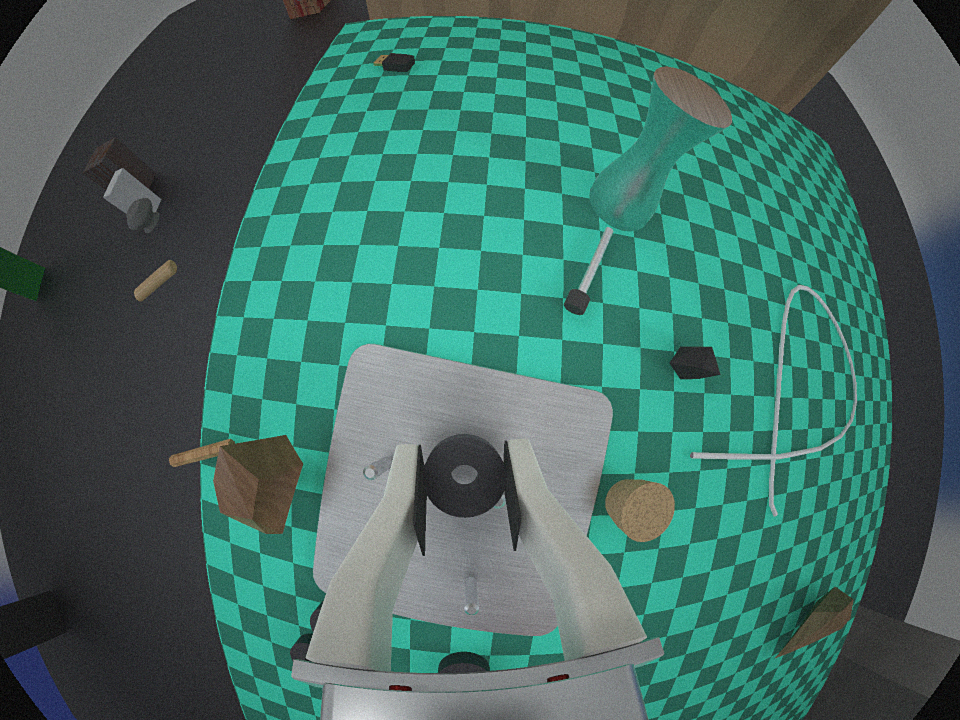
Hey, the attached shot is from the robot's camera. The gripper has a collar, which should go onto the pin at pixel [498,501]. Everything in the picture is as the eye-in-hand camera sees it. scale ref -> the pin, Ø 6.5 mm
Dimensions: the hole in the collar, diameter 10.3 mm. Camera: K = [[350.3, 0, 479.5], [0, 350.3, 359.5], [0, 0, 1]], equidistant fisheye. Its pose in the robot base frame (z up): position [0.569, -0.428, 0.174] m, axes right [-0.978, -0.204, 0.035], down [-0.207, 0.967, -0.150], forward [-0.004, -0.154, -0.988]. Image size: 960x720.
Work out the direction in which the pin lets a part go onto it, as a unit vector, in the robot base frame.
[0.00, 0.00, -1.00]

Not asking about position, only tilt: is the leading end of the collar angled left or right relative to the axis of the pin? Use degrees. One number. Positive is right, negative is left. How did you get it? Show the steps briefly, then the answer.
Leading end at x=464, y=471
10 mm back along its center line: x=464, y=477
If it were straight, that would be at x=464, y=476
The difference has a component of 0.5 px right
At about 2.77 px/mm, that's 0.5 / 2.77 = 0.2 mm
Its tail end leans asin(0.2 / 10) = 1° that way, so its leading end points left
=> -1

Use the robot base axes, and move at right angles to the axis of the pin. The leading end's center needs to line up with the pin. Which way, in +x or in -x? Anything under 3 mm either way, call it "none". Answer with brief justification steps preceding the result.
Move right ≈ 13.5 mm, along [-0.98, -0.20, 0.00]
Move down in the image ≈ 13.4 mm, along [-0.20, 0.98, 0.00]
x: 13.5 × -0.98 + 13.4 × -0.2 = -15.9 mm
=> -x

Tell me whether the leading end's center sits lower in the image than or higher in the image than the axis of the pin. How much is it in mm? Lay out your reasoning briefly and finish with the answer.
Leading end at x=464, y=471, pin at x=498, y=501
Gap along the axis ≈ 3.4 mm
Pushed straight on, it lands at x=464, y=470
Its miss has a component of 32.0 px up in the image
Scale that way ≈ 2.39 px/mm
Offset = 32.0 / 2.39 = 13.4 mm
=> higher, 13.4 mm

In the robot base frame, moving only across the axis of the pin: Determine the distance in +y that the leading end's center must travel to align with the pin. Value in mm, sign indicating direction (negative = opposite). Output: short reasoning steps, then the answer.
Move right ≈ 13.5 mm, along [-0.98, -0.20, 0.00]
Move down in the image ≈ 13.4 mm, along [-0.20, 0.98, 0.00]
y: 13.5 × -0.2 + 13.4 × 0.98 = 10.4 mm
=> 10.4

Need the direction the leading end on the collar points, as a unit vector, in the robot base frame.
[0.03, -0.05, -1.00]

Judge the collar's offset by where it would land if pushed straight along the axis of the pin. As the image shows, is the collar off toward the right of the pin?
No

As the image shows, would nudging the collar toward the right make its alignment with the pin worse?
No

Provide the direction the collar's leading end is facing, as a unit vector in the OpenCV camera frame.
[-0.05, 0.09, 0.99]
